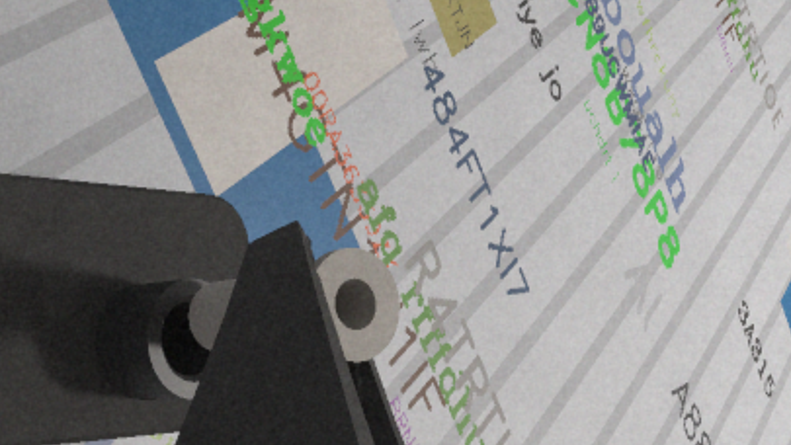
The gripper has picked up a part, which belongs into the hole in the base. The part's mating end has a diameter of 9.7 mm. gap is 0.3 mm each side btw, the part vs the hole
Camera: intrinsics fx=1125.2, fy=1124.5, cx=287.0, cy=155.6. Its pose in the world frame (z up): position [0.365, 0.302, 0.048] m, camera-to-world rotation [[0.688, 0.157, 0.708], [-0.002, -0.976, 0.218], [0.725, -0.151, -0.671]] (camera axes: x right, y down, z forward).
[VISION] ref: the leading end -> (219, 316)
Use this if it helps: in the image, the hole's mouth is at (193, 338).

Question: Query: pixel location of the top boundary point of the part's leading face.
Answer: (217, 281)
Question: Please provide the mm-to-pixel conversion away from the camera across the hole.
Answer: 5.4
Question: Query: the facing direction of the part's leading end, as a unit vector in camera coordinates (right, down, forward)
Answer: [-0.55, 0.16, 0.82]
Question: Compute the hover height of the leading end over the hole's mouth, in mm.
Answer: 2.9 mm
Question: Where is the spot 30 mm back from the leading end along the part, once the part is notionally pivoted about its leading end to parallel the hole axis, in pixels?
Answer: (389, 303)
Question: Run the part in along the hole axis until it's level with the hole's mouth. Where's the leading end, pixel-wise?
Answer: (205, 317)
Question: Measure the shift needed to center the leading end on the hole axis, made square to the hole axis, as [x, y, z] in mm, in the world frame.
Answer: [-2.1, -2.9, 0.0]
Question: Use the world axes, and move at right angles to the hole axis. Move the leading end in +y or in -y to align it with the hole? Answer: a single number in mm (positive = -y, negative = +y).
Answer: 2.9
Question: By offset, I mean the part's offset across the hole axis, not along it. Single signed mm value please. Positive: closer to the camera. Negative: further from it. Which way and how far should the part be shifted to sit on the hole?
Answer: 2.4
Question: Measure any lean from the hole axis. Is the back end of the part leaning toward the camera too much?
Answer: Yes
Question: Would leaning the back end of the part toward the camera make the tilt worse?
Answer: Yes
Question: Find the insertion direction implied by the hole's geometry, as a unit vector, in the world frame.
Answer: [0.00, 0.00, -1.00]
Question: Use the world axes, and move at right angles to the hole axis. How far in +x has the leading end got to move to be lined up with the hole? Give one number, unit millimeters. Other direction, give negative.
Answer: -2.1
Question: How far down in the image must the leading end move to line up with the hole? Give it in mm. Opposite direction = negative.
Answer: 2.7
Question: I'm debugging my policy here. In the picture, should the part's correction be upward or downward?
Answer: Downward
